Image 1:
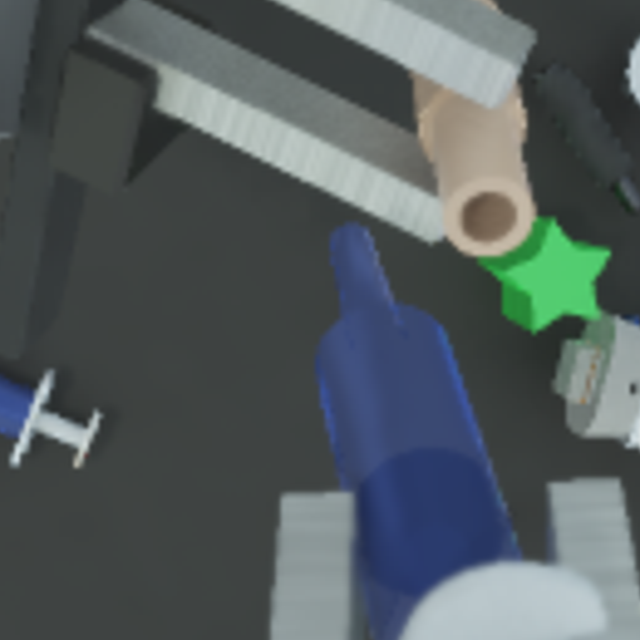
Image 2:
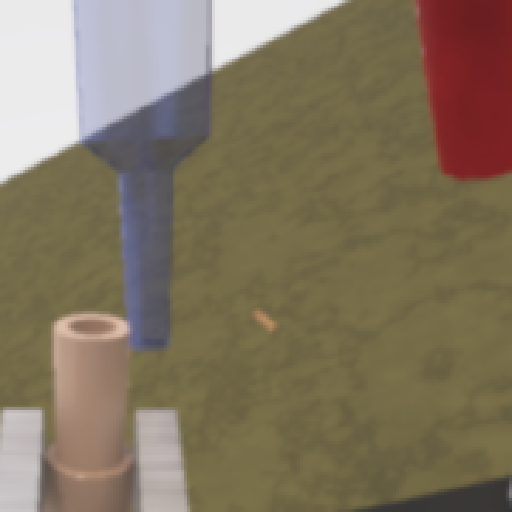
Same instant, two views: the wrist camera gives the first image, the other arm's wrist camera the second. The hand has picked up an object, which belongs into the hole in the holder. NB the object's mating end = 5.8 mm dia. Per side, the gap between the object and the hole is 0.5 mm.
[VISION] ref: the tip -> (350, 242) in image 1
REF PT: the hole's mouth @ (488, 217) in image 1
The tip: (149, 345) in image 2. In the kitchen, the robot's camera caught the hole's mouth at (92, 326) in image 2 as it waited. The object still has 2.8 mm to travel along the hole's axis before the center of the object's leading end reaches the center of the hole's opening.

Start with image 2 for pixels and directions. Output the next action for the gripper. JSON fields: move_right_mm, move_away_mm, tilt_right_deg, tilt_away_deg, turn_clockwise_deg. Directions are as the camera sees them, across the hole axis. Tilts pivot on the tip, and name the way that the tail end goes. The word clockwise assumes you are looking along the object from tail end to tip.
{"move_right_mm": -7.2, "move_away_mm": 14.2, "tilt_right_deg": 4, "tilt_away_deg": -6, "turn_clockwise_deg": 0}
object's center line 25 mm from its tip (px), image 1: (387, 378)
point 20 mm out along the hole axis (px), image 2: (95, 169)
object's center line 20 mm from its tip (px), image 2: (145, 159)
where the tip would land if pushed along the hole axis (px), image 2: (147, 368)
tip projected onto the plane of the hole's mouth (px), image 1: (349, 228)
